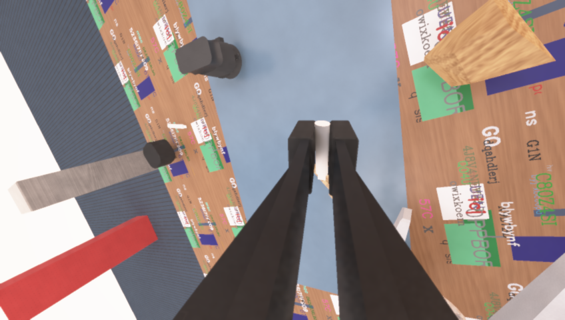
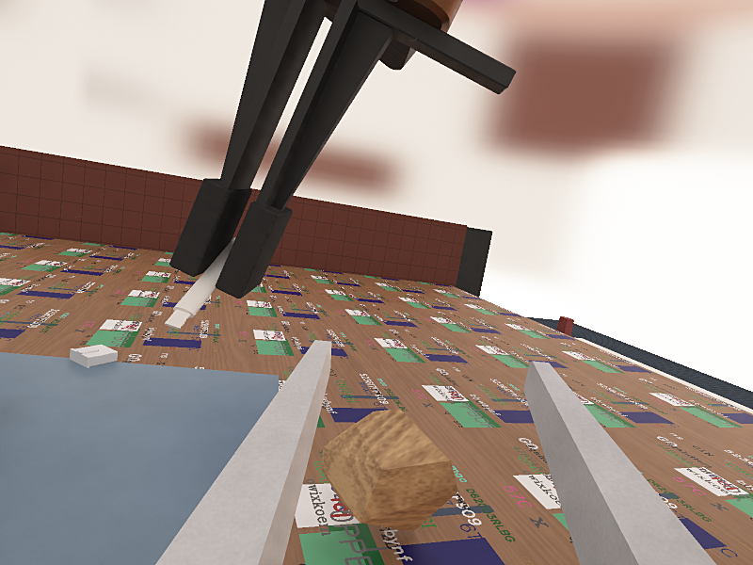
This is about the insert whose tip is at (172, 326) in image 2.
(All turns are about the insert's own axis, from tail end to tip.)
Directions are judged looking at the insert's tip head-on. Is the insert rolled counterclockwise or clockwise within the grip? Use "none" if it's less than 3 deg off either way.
counterclockwise
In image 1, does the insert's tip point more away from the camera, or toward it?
away
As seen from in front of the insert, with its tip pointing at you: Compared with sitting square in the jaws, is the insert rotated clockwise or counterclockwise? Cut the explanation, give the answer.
counterclockwise
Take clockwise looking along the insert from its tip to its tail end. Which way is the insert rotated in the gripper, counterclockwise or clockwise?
counterclockwise
